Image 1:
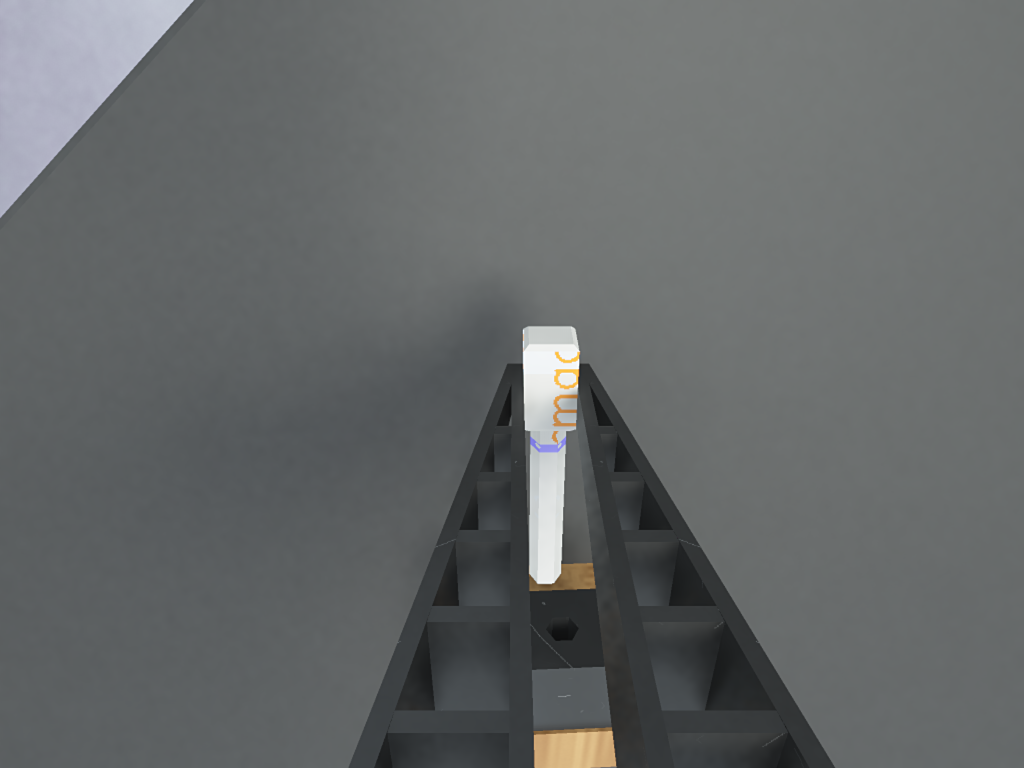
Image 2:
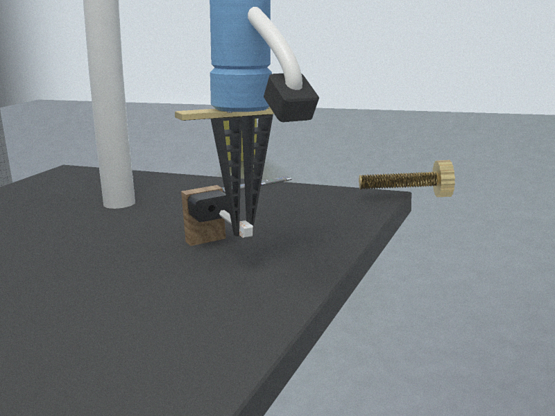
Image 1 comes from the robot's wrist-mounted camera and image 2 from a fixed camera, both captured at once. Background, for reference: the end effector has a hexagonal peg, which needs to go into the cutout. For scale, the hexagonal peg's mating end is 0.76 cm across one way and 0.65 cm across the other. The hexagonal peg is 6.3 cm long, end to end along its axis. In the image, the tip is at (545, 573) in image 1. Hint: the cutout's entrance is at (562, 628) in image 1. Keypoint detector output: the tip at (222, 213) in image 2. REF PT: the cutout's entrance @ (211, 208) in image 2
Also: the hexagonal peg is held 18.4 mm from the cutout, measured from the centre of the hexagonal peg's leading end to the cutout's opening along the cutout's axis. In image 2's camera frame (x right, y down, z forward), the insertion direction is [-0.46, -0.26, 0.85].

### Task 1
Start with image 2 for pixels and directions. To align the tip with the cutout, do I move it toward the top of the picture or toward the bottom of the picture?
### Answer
Up
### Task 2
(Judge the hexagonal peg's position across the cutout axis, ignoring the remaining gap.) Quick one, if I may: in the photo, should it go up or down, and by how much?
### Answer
Up, 1 mm
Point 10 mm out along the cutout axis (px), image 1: (563, 600)
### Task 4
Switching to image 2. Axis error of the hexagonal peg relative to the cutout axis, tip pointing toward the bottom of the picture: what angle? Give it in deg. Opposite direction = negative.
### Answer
-2
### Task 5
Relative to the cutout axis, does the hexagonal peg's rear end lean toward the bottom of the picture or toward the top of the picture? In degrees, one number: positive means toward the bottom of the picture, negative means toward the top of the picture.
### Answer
2
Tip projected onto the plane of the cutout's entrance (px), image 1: (543, 625)
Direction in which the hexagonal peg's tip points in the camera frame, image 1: [0.00, 0.88, 0.48]
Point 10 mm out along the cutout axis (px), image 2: (215, 211)
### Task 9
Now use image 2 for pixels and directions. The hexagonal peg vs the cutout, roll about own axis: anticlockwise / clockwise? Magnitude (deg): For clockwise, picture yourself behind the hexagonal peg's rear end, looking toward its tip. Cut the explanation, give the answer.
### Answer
Clockwise, 3°
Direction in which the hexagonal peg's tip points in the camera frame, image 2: [-0.47, -0.28, 0.84]
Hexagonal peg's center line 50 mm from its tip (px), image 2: (242, 228)
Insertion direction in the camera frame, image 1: [0.00, 0.86, 0.51]
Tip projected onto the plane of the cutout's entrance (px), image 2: (215, 208)
